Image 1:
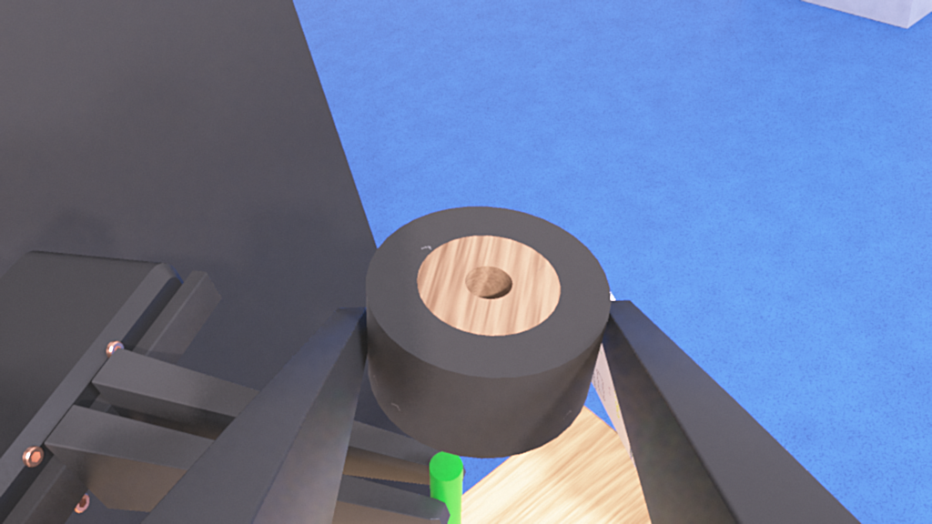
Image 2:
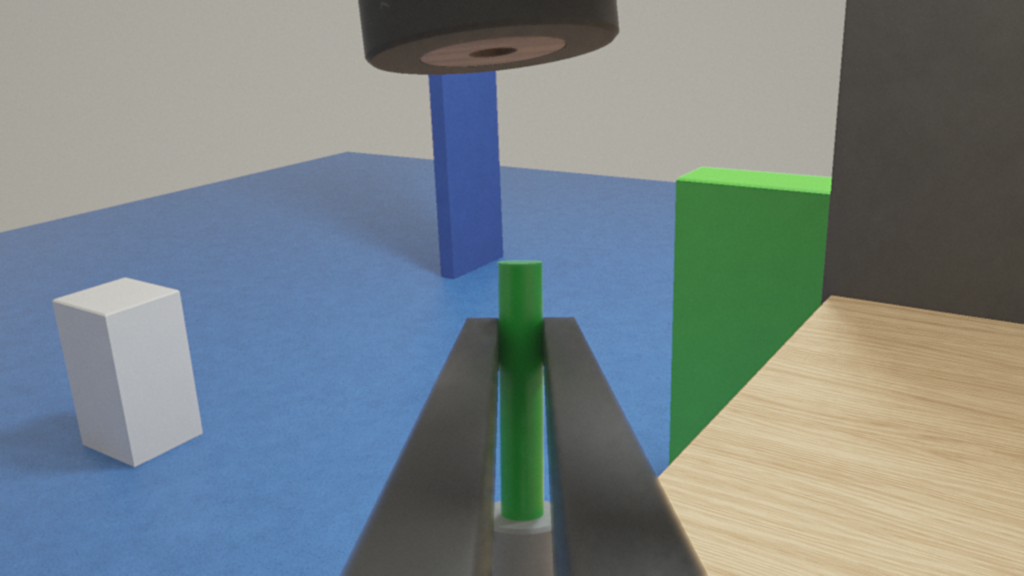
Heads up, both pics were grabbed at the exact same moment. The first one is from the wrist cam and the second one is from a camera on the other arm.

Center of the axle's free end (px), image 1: (446, 466)
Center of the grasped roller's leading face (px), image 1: (479, 366)
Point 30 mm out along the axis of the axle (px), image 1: (445, 386)
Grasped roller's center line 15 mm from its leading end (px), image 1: (485, 309)
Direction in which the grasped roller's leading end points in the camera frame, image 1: [-0.06, 0.74, 0.67]
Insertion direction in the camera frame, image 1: [-0.02, 0.68, 0.74]
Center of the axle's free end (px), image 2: (520, 262)
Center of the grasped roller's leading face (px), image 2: (493, 52)
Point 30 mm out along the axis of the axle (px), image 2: (518, 67)
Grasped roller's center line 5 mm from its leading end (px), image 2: (489, 20)
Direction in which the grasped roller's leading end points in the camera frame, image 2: [0.11, 0.99, 0.09]
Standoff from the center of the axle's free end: 33 mm
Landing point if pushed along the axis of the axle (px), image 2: (495, 259)
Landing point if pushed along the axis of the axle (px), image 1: (474, 456)

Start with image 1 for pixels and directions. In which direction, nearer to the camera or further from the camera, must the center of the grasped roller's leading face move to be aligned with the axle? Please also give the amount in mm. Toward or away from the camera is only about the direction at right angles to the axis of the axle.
2 mm nearer

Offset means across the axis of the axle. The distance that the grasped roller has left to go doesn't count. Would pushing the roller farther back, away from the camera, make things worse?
Yes

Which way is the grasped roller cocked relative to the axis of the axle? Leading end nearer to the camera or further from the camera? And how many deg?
5° nearer

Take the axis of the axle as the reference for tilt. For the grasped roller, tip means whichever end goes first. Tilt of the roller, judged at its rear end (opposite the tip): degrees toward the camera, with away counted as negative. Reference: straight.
-5°

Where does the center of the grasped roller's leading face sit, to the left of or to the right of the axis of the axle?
Right

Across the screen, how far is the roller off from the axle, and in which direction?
6 mm to the right

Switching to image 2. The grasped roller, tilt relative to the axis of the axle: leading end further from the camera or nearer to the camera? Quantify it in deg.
1° nearer

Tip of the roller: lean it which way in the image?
Left
